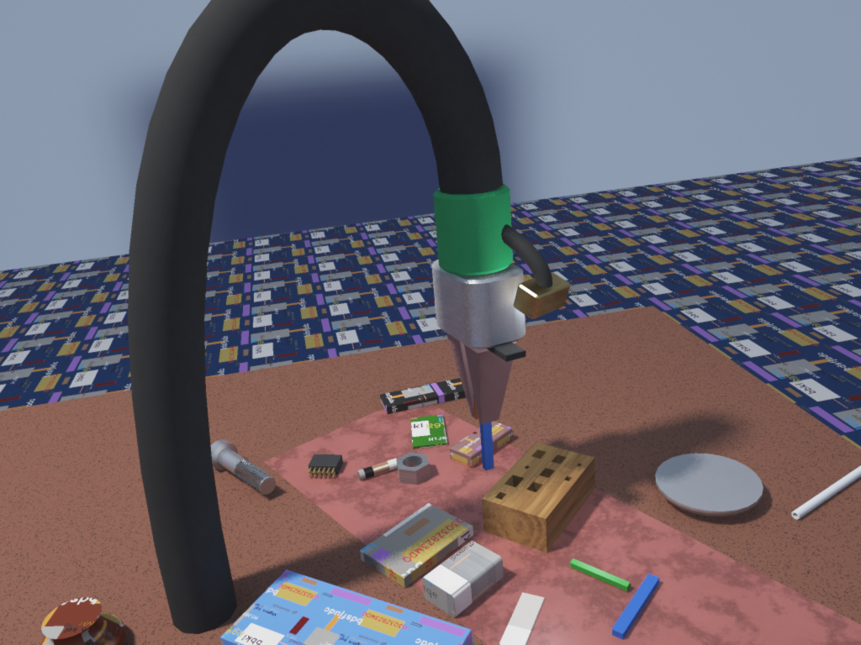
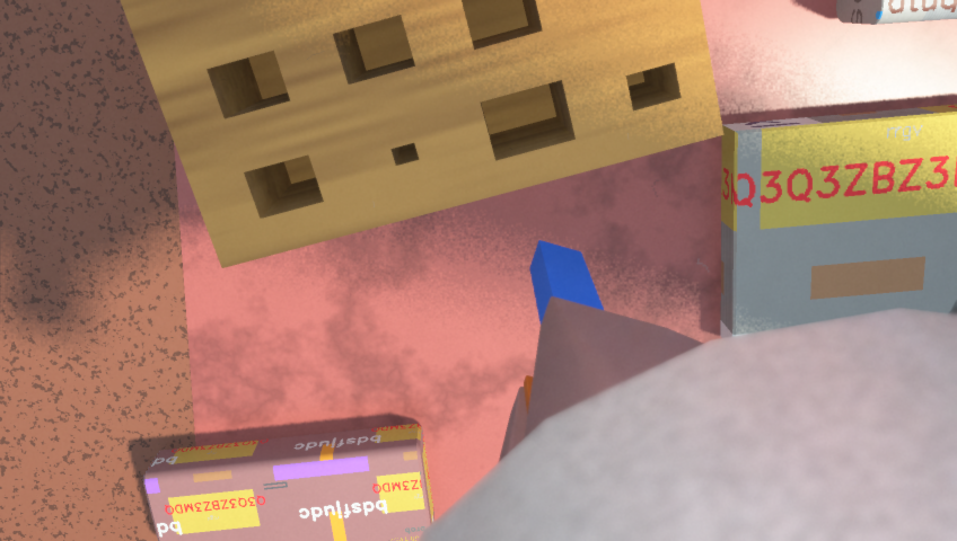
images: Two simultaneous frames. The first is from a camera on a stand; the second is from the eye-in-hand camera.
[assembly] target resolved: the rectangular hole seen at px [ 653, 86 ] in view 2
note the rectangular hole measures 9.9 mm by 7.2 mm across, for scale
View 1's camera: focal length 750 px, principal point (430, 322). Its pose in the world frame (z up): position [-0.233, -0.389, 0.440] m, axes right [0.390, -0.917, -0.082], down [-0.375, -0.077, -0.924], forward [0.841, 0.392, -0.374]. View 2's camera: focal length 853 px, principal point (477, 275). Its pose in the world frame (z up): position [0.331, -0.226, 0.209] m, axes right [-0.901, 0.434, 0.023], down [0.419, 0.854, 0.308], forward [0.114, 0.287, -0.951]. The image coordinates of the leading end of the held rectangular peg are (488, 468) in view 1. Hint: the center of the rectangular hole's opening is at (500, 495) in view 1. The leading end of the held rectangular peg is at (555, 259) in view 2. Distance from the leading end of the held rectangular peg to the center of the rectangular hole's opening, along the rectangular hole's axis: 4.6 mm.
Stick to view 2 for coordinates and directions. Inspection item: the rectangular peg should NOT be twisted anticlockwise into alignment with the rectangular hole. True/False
False
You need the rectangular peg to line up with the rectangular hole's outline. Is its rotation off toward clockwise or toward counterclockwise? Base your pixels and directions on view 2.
It's off toward clockwise.
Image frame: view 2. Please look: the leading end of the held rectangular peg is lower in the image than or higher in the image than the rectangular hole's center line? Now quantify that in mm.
Lower, 34 mm
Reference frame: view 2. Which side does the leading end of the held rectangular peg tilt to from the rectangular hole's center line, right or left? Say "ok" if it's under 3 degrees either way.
ok
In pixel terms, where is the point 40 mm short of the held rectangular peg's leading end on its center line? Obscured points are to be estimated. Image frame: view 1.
(486, 431)
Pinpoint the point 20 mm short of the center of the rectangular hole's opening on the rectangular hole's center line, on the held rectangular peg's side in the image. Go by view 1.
(499, 476)
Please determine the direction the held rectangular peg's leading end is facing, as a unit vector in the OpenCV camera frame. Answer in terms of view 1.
[0.08, 0.93, 0.35]
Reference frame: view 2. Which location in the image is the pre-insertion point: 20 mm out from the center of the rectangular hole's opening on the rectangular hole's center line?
(678, 97)
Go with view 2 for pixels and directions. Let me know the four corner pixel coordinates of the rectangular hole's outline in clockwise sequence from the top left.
(625, 75), (674, 62), (681, 98), (633, 110)
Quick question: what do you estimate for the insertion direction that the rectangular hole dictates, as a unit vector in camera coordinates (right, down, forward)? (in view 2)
[-0.02, -0.31, 0.95]
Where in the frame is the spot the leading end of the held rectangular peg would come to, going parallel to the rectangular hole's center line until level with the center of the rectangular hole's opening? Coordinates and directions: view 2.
(552, 253)
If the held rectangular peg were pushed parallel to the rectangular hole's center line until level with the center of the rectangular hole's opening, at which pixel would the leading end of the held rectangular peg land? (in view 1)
(488, 472)
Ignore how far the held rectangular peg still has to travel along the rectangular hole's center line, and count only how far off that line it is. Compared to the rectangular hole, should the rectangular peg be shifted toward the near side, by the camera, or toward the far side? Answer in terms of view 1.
Toward the near side, 38 mm.
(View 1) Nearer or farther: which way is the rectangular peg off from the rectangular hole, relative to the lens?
Farther
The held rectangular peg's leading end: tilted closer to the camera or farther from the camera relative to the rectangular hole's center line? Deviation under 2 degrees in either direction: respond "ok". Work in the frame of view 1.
ok
